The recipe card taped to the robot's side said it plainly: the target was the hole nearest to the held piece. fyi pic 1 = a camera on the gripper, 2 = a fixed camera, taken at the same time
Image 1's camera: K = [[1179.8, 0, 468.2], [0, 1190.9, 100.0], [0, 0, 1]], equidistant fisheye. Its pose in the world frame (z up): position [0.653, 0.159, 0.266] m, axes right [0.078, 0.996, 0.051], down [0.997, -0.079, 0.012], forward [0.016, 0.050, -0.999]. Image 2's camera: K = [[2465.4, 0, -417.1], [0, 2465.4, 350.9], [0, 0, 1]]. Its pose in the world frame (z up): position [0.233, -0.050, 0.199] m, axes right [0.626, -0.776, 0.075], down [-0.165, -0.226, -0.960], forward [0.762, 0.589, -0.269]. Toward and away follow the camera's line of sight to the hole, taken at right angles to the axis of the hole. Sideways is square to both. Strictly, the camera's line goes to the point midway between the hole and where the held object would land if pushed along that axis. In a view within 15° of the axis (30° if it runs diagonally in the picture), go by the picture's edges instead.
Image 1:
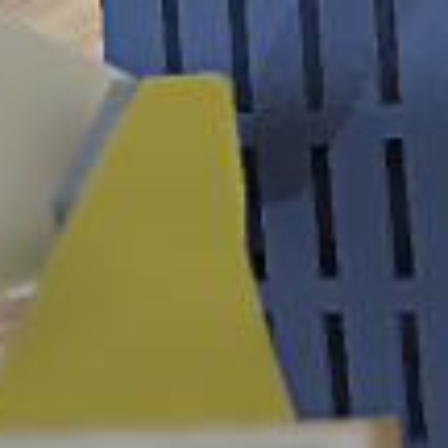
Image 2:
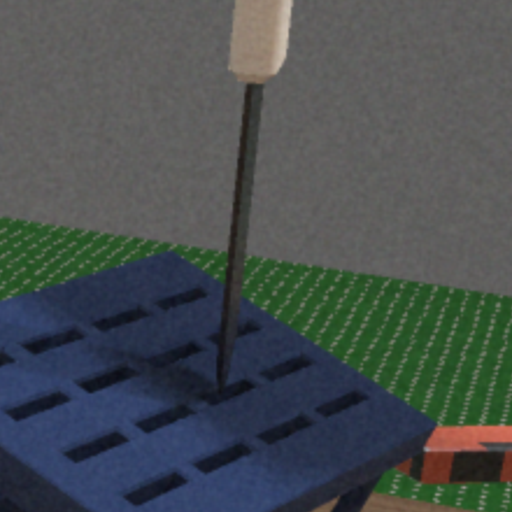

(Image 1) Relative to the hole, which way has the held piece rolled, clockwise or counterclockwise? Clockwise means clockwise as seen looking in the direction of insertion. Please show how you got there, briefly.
Across its tip, its midline runs from (236, 166) to (254, 213)
Matched to the hole, that would run from (244, 164) to (247, 215)
So it's rolled about 19° counterclockwise
Answer: counterclockwise

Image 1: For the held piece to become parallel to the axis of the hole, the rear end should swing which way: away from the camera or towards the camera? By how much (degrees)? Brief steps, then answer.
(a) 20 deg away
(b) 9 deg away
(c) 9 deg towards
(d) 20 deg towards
If it were straight, the held piece would be seen about 29° from end-on
It's seen about 9° from end-on
Its rear end leans 29 - 9 = 20° towards the camera, so its tip points away from the camera
Answer: a

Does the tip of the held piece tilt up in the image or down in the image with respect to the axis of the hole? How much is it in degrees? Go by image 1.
down, 3 deg

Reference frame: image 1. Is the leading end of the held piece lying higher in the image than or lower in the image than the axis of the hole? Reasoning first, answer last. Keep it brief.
Tip at (245, 190), hole at (251, 213)
Gap along the axis ≈ 1.4 mm
Pushed straight in, it lands at (249, 189)
Its miss has a component of 24.0 px up in the image
Scale that way ≈ 6.13 px/mm
Offset = 24.0 / 6.13 = 3.9 mm
Answer: higher

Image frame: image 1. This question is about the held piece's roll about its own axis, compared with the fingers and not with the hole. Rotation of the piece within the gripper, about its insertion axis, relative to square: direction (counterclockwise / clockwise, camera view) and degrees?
counterclockwise, 19°

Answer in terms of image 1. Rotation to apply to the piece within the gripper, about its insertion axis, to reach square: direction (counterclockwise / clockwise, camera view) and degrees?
clockwise, 19°
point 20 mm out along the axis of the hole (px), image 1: (189, 230)
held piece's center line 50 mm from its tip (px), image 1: (184, 180)
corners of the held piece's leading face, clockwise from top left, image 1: (234, 167), (238, 165), (256, 213), (253, 214)
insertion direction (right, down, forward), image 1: [0.30, -0.04, 0.95]
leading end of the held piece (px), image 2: (222, 387)
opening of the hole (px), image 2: (228, 389)
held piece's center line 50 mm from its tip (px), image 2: (249, 134)
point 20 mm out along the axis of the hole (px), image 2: (277, 303)
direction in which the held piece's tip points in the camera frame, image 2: [-0.01, 0.94, 0.35]
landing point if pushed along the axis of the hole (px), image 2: (219, 393)
